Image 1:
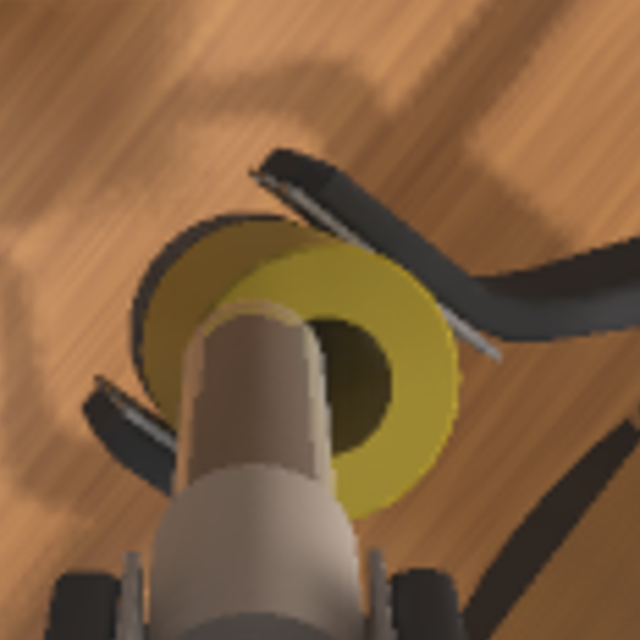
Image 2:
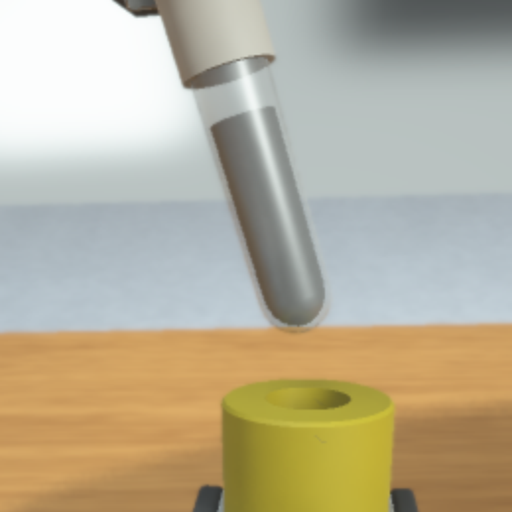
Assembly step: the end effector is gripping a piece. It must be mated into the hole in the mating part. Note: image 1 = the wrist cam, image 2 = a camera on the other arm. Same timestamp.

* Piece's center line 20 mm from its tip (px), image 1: [253, 485]
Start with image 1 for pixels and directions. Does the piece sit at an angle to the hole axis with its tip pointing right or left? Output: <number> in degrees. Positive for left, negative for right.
-11
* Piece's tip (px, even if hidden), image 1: [253, 344]
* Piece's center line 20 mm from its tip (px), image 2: [252, 152]
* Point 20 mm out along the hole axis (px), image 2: [311, 205]
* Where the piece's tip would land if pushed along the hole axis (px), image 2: [304, 382]
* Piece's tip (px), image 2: [305, 331]
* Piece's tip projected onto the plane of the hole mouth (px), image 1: [235, 330]
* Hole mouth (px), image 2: [308, 398]
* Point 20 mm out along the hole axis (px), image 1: [402, 447]
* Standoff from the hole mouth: 6 mm
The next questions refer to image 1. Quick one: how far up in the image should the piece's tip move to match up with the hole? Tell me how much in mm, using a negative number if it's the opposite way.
-4
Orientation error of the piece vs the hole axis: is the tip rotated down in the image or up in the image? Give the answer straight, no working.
Up
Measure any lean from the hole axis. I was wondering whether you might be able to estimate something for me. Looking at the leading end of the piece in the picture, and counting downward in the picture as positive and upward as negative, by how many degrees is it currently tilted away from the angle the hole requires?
-14°
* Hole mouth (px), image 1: [323, 388]
